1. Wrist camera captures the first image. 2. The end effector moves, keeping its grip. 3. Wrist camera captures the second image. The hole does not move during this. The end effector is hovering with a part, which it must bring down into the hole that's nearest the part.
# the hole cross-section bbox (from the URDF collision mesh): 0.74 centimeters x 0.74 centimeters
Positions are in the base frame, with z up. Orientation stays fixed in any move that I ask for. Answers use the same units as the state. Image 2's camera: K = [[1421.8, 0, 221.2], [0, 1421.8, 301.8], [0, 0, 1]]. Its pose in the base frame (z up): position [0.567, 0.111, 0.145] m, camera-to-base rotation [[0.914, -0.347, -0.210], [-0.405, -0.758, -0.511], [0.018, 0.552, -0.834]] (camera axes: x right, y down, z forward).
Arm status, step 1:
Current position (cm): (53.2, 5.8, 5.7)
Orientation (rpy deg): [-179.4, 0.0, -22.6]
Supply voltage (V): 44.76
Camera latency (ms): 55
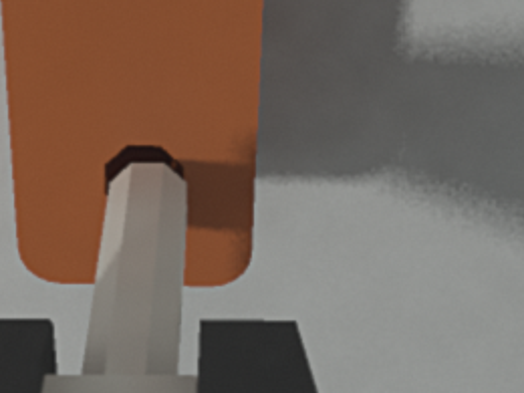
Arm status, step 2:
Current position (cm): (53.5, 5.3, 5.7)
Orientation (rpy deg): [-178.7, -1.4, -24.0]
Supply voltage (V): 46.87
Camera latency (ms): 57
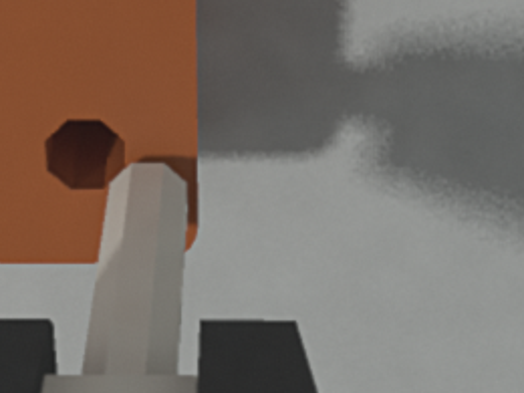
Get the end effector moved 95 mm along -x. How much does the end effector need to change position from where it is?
(-9.5, 0.0, 0.0)

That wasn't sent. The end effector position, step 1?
(53.2, 5.8, 5.7)
